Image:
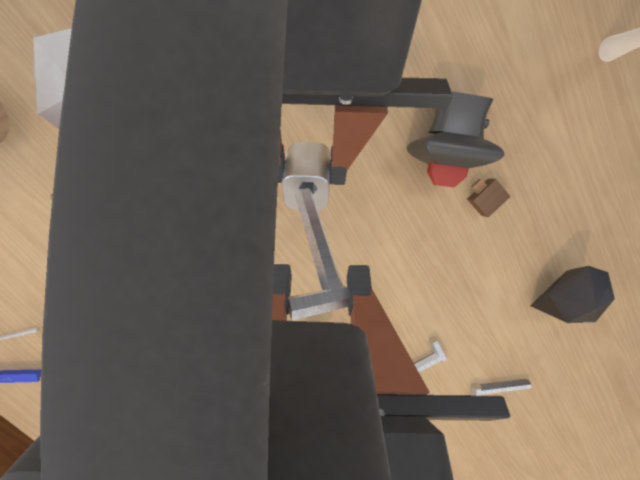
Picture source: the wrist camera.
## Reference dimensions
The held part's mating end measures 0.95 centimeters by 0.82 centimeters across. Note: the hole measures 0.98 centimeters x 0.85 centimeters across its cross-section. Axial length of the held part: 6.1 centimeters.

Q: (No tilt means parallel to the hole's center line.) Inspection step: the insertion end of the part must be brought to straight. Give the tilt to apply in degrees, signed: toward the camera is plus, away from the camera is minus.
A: -6.8°

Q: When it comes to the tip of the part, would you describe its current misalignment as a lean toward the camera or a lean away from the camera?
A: Toward

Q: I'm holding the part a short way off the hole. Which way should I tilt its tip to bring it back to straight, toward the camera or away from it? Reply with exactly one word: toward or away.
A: away

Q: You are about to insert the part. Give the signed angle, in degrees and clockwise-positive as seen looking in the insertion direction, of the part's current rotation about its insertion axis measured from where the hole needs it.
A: +9.4°

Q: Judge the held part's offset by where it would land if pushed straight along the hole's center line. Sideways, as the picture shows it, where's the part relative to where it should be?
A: Too far left

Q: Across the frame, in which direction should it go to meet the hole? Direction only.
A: right

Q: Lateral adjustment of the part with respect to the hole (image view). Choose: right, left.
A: Right

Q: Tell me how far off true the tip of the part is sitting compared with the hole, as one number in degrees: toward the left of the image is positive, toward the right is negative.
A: 18.7°

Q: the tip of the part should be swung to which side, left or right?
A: right
